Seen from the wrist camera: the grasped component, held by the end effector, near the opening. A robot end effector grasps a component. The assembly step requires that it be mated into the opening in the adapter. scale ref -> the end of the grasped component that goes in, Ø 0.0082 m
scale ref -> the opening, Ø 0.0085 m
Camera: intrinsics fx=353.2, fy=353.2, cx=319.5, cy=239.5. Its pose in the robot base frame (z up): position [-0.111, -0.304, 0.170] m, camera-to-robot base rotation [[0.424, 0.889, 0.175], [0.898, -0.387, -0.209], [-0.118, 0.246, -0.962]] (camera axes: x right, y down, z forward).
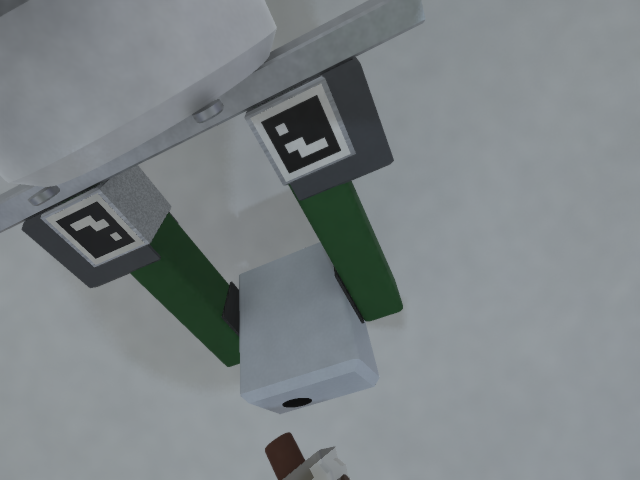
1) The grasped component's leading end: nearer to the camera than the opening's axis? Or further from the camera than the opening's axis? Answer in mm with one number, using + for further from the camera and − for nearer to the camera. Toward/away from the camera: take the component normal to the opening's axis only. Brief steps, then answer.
Tip at (277, 441), opening at (297, 402)
Gap along the axis ≈ 8.2 mm
Pushed straight in, it lands at (275, 409)
Its miss has a component of 3.5 px further from the camera
Scale that way ≈ 0.99 px/mm
Offset = 3.5 / 0.99 = 3.5 mm
Final answer: 3.5

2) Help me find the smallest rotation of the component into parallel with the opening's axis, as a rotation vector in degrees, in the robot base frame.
[16, -9, -14]

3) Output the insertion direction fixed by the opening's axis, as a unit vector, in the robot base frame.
[-0.63, 0.03, -0.77]

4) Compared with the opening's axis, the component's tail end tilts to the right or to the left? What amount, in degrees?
23° right

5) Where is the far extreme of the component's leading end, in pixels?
(278, 444)

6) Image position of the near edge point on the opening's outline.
(297, 398)

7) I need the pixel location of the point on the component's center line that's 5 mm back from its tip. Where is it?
(286, 459)

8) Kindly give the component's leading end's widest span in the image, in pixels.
30

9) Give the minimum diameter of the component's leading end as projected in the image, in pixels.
6

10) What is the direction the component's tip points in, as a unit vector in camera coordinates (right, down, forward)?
[-0.53, -0.65, 0.55]
